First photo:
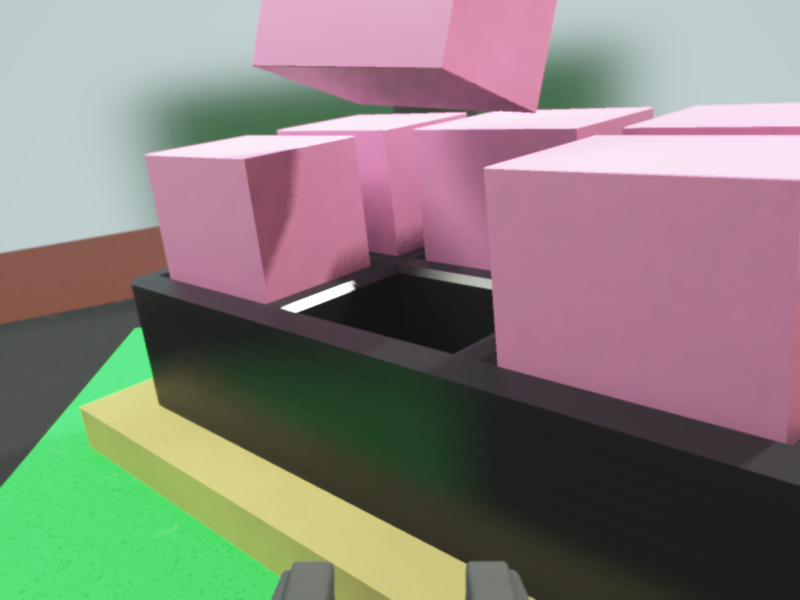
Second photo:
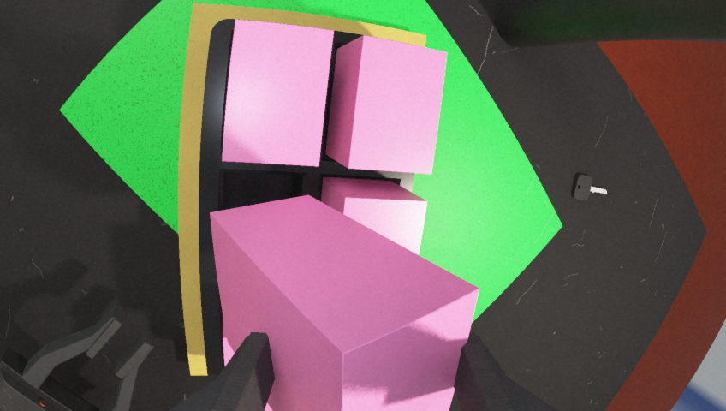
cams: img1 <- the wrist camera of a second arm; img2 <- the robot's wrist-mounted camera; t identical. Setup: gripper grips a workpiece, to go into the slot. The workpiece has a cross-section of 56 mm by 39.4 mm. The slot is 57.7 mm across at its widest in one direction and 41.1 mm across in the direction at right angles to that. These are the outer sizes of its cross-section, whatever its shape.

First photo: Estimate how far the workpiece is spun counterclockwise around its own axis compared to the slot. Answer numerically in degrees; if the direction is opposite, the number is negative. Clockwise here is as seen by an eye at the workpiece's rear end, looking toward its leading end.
6

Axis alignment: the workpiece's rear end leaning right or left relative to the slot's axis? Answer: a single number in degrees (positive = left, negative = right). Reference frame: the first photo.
-16

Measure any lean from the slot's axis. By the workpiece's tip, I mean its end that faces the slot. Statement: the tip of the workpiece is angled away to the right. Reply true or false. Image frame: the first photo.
false

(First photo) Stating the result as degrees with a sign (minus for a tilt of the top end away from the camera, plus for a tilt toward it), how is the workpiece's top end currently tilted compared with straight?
-13°

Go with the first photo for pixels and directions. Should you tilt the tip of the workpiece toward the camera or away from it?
away
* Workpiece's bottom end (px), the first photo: [392, 89]
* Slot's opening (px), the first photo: [420, 300]
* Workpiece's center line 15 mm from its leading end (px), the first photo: [403, 25]
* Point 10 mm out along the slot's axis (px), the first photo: [416, 263]
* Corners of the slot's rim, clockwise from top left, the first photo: [290, 307], [397, 266], [559, 294], [452, 349]
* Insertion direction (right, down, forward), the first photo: [0.11, 0.94, 0.31]
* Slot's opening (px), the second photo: [260, 229]
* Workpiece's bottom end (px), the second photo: [265, 270]
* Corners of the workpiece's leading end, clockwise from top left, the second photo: [209, 212], [308, 194], [309, 314], [227, 341]
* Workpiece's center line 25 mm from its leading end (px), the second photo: [295, 301]
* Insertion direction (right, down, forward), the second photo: [-0.30, -0.26, 0.92]
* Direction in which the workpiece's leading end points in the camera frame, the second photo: [-0.60, -0.29, 0.74]
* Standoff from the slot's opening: 53.4 mm
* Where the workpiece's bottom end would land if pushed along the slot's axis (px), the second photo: [258, 228]
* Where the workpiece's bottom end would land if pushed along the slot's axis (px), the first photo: [415, 301]
